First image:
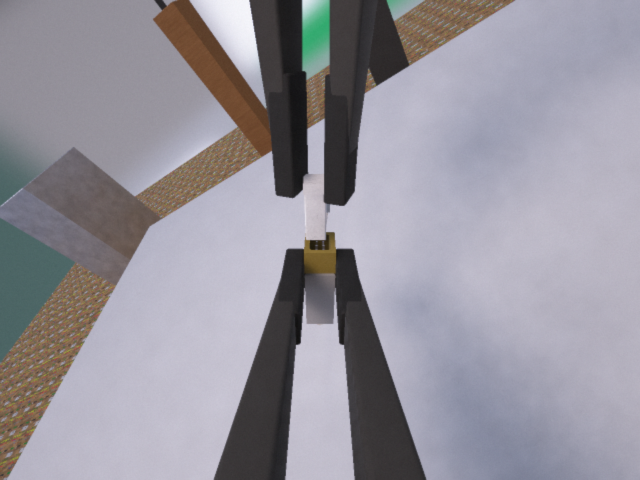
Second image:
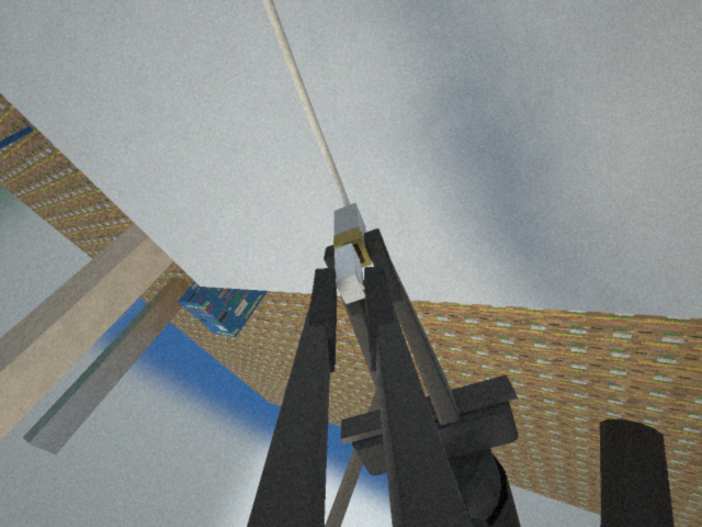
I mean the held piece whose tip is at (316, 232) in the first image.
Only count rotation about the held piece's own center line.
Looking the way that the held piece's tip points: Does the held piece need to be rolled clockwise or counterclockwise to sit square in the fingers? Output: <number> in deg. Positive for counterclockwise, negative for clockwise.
-20.6
